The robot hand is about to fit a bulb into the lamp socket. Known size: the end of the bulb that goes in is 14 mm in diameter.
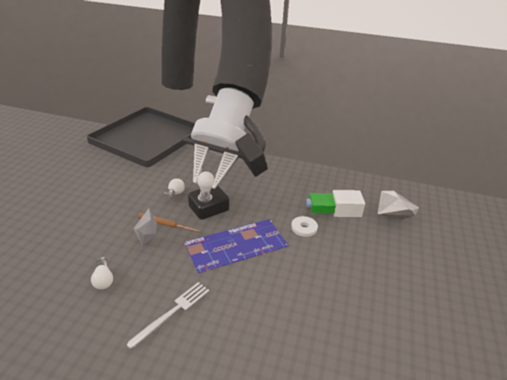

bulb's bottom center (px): (205, 196)
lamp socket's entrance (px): (205, 197)
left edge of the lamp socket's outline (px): (199, 197)
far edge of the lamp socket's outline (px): (204, 193)
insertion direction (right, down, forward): [-0.04, 0.81, 0.58]
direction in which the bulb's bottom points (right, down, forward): [-0.12, 0.81, 0.57]
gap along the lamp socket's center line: 0.6 mm
